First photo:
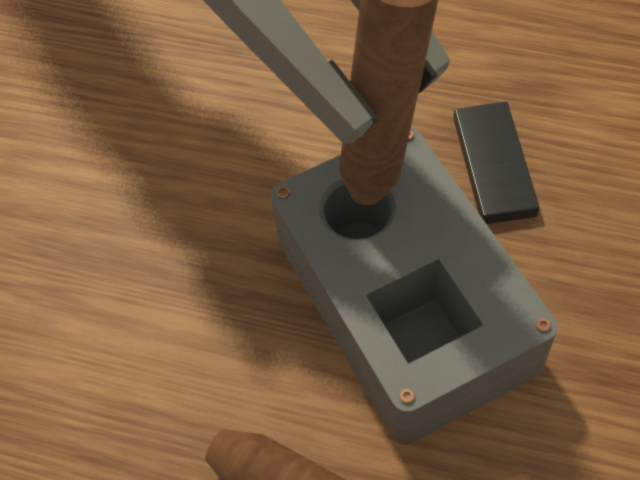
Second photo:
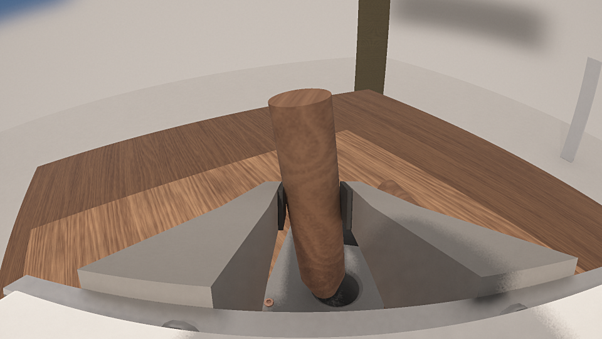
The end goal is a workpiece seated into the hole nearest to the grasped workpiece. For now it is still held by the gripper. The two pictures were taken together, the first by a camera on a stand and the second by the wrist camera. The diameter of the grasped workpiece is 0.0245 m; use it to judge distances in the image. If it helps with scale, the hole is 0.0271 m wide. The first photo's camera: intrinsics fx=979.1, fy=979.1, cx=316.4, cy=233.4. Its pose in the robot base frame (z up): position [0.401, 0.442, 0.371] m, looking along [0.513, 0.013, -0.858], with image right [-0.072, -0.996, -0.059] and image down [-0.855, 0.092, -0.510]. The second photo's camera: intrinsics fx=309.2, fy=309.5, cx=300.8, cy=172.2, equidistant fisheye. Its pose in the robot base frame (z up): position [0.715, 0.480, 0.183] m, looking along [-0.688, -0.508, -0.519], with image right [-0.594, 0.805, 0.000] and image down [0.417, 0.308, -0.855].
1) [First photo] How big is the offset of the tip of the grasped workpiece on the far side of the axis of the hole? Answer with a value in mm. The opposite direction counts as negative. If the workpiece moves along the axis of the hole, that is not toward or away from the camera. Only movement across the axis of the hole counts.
7
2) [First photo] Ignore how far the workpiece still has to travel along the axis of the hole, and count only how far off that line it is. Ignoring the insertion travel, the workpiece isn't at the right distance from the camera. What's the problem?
It's too far from the camera.
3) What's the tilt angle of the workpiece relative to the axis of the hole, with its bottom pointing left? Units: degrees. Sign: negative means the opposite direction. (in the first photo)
6.8
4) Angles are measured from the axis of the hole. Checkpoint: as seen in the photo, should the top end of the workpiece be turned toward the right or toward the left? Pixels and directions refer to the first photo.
left
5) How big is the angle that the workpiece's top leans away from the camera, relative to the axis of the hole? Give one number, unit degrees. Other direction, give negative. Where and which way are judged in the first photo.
3.3
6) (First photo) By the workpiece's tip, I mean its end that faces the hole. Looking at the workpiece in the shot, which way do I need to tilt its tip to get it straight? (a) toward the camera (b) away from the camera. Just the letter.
b
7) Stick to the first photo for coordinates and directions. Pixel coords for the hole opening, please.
(357, 207)
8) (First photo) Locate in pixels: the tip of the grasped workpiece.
(366, 191)
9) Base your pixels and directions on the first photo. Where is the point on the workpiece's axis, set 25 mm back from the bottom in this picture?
(372, 152)
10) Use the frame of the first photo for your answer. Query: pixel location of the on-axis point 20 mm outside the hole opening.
(356, 179)
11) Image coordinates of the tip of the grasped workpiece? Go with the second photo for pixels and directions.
(324, 289)
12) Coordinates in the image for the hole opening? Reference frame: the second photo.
(336, 286)
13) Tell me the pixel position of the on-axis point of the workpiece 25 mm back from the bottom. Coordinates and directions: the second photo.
(321, 259)
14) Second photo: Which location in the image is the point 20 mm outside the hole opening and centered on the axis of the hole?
(339, 263)
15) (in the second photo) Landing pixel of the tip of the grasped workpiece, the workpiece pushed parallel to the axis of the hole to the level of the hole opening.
(324, 290)
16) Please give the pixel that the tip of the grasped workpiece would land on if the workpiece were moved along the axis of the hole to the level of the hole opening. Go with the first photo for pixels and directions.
(366, 192)
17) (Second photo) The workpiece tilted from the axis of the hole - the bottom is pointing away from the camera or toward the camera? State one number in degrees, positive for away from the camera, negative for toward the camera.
-0.7
